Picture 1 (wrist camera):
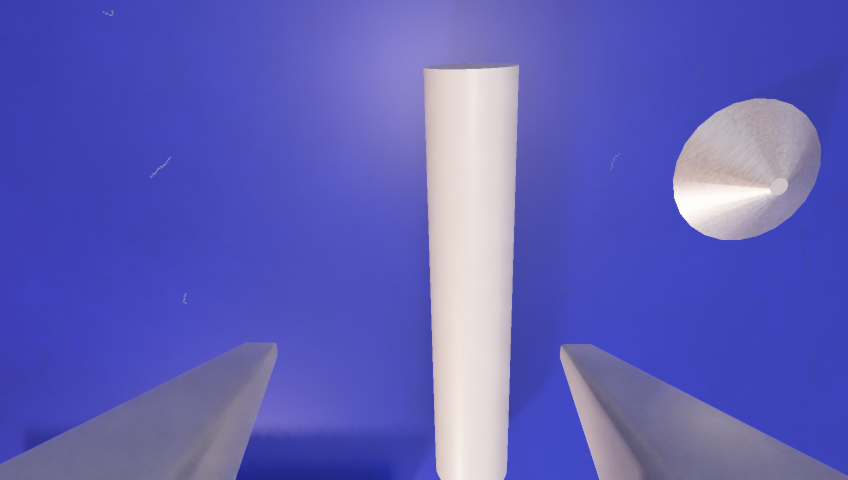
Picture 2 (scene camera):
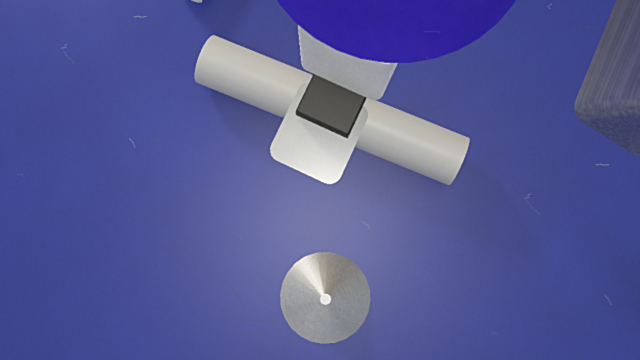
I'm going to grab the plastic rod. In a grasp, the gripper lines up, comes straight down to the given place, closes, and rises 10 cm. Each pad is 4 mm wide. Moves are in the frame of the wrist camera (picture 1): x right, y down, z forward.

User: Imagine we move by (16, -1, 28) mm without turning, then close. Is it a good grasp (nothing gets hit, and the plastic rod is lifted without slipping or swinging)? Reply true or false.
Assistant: false

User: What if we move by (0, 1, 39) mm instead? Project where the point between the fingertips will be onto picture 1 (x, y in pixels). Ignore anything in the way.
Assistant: (420, 325)

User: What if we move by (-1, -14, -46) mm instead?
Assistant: (404, 317)
